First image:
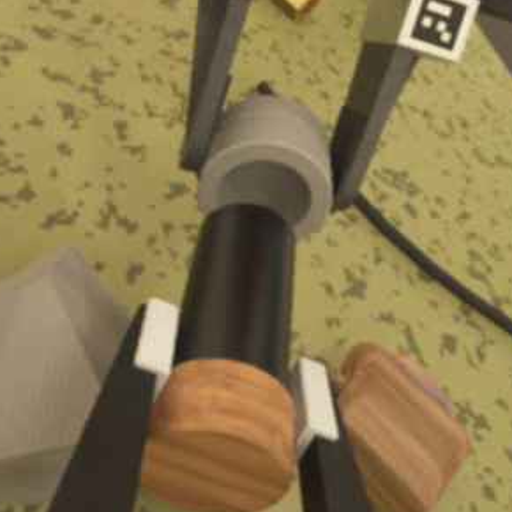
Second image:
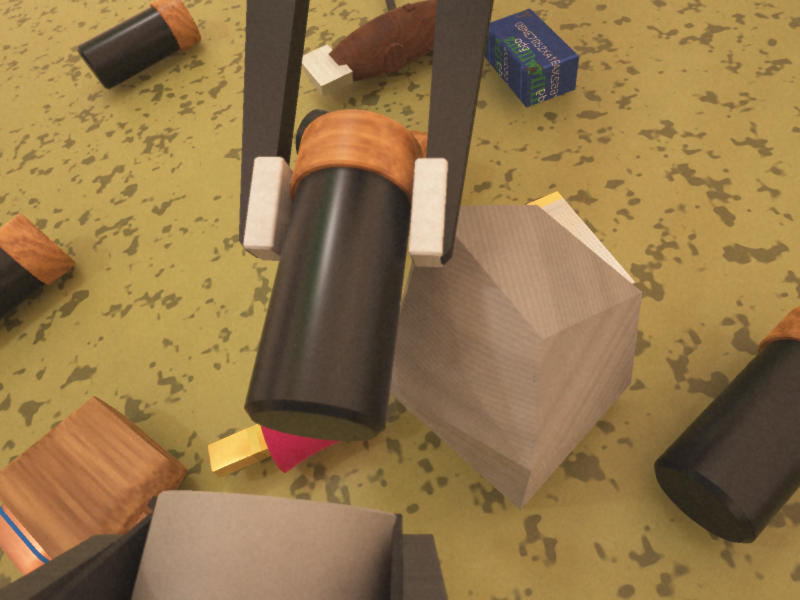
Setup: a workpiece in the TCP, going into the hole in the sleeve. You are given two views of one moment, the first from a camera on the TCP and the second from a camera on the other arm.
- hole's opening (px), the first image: [264, 198]
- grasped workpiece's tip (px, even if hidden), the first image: [247, 237]
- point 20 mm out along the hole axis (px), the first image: [259, 252]
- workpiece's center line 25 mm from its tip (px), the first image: [235, 317]
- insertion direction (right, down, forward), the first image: [0.06, -0.54, 0.84]
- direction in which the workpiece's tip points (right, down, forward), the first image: [0.09, -0.54, 0.84]
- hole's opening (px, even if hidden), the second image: [282, 504]
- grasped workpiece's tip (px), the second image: [314, 427]
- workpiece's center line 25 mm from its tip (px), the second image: [337, 294]
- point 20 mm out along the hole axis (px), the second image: [303, 377]
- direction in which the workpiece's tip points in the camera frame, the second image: [-0.11, 0.90, -0.43]
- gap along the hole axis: 12.5 mm
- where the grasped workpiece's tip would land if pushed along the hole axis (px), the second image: [302, 507]
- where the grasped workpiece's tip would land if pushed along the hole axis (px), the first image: [250, 204]
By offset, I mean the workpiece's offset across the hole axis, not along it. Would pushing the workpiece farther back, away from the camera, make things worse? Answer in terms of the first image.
Yes
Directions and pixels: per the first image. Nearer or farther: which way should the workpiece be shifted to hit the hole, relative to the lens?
Nearer
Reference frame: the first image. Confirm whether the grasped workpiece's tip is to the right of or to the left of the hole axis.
left
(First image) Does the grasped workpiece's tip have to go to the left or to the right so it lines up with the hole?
right
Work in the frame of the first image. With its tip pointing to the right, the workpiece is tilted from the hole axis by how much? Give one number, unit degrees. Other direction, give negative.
+2
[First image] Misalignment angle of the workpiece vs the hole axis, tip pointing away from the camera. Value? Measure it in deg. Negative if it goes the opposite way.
0
